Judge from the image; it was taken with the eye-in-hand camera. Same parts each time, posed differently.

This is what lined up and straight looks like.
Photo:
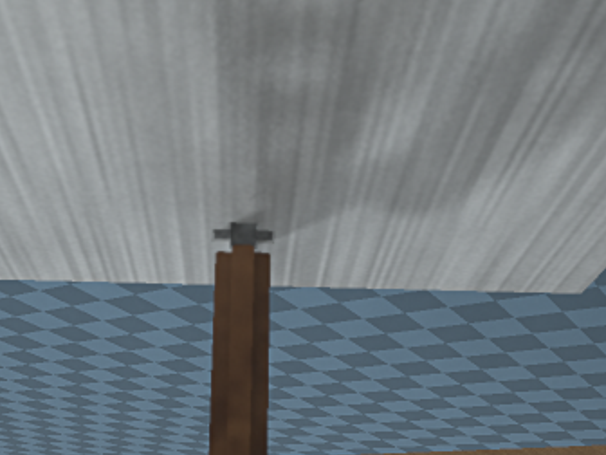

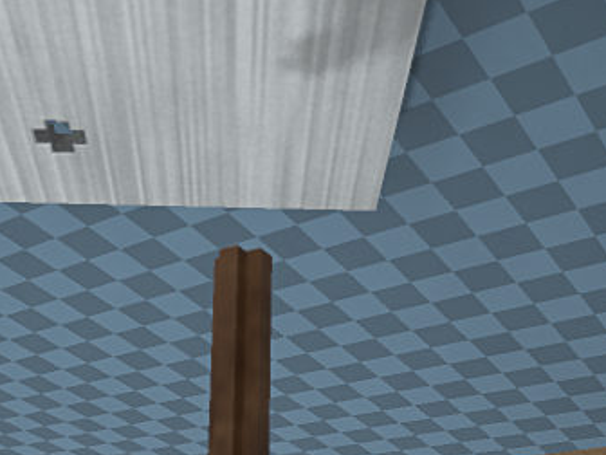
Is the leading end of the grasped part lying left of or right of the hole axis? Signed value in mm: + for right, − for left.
28.6

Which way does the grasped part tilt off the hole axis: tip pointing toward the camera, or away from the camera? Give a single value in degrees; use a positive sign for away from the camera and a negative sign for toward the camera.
-8

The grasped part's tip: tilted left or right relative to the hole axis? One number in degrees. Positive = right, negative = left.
-1

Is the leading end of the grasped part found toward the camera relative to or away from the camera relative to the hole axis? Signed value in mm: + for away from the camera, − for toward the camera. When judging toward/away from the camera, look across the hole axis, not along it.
-14.5
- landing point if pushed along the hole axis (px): (246,96)
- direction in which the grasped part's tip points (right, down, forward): [0.02, -0.95, 0.30]

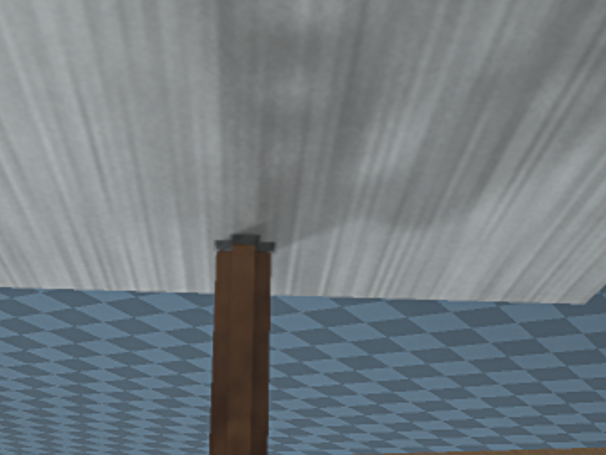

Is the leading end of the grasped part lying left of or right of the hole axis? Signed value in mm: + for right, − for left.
-0.2

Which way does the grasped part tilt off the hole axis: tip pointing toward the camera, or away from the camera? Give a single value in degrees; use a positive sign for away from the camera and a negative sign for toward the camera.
0

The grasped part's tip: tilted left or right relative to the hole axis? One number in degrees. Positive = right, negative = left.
0

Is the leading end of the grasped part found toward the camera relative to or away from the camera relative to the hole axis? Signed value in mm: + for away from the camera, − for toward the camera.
0.0
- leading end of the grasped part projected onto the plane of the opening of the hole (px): (243,247)
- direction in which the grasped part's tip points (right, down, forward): [0.02, -0.96, 0.29]

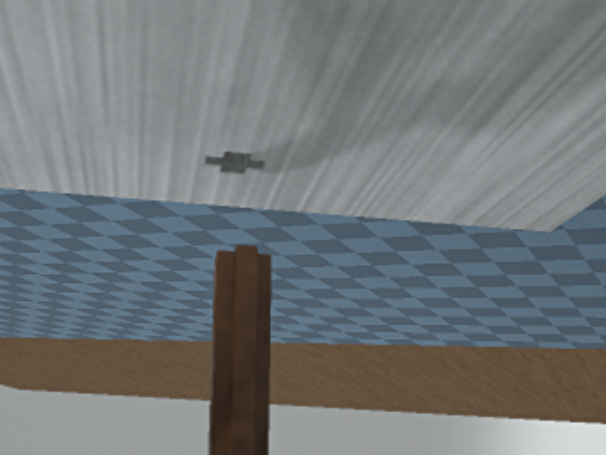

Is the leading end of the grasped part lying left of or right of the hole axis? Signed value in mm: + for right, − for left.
1.7

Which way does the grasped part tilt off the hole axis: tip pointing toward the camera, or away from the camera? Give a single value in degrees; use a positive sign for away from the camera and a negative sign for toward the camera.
8

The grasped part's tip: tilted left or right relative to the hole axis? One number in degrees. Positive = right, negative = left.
-1

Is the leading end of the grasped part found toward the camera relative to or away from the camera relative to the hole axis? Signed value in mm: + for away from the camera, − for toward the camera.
2.4
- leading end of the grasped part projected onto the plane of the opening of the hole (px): (246,170)
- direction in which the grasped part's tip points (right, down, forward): [0.02, -0.95, 0.30]

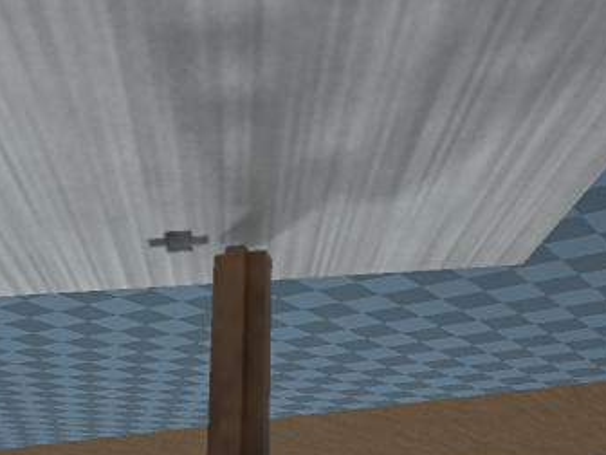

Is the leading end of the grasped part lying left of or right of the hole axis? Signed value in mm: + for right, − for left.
8.8

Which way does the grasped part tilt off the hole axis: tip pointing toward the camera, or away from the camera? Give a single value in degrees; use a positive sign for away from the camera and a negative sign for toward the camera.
3

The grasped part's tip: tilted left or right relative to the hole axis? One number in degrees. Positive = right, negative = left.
5

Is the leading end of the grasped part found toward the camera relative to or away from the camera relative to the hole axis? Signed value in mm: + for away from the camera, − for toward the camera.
0.3
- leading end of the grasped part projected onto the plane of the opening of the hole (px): (241,239)
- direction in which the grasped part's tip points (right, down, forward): [0.02, -0.95, 0.30]

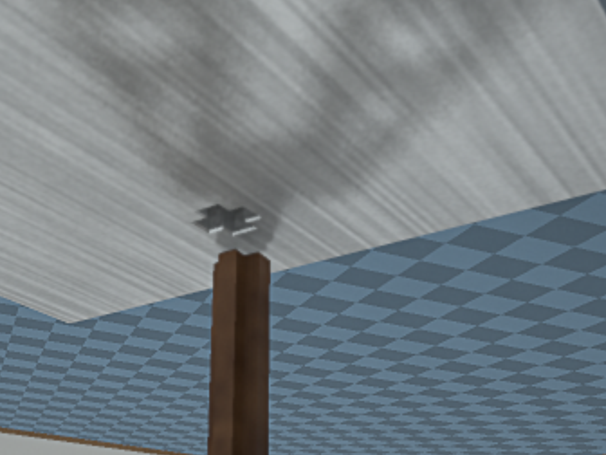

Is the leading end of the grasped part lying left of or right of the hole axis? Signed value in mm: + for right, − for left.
2.4

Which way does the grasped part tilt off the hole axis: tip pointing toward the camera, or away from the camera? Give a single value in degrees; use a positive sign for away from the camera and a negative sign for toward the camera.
2

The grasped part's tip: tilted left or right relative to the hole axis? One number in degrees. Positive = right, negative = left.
0

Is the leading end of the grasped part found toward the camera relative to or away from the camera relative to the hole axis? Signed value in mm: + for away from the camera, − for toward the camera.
8.0
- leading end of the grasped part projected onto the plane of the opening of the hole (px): (242,245)
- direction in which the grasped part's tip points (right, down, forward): [0.02, -0.94, 0.34]
